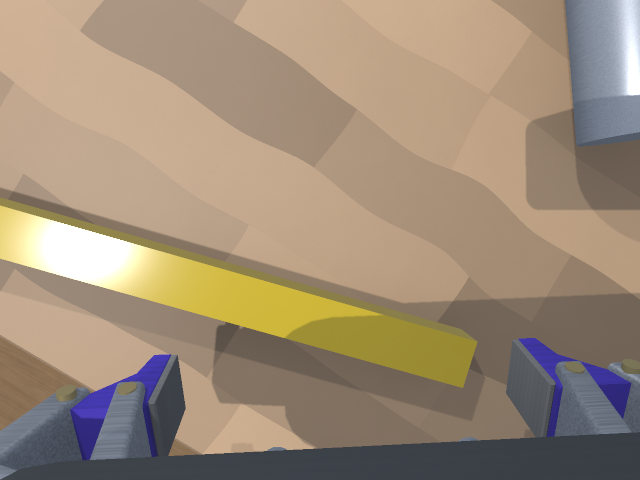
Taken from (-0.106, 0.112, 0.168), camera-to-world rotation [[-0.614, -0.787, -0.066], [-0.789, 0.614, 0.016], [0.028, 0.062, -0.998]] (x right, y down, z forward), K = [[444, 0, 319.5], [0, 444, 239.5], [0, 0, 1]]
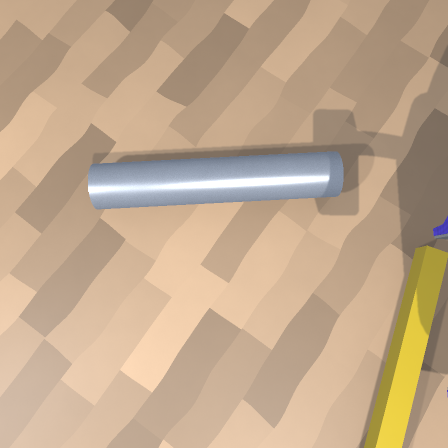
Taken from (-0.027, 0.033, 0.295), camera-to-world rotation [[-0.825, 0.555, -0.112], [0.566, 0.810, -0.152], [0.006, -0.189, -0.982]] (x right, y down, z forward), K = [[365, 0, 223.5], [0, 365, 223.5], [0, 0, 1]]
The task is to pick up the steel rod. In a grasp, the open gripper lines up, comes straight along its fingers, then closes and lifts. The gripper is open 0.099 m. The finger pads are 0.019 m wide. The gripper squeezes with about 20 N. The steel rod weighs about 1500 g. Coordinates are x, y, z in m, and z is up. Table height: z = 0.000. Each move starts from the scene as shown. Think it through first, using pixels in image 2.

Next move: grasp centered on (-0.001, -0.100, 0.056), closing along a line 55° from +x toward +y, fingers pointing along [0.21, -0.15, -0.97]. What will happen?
Open fingertips: (76, 224) and (87, 88)
Their height above the table: 0.056 m
Way in: clear.
Between the pads: nothing. They close 0.018 m short of it.
Answer: The fingers miss it, and close on air.

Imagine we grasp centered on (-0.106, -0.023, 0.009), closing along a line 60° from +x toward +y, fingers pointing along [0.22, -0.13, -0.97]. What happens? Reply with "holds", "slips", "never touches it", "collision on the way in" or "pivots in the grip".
Open fingertips: (256, 124) and (269, 240)
Their height above the table: 0.009 m
Way in: clear.
The fingers overlap it by 0.030 m from their tips.
Width at the pads: 0.035 m
Once gripped, the pads press on it head-on.
Weight: about 1500 g
Center of mass: (216, 180)
That's more twist than the pads can resist.
Answer: pivots in the grip
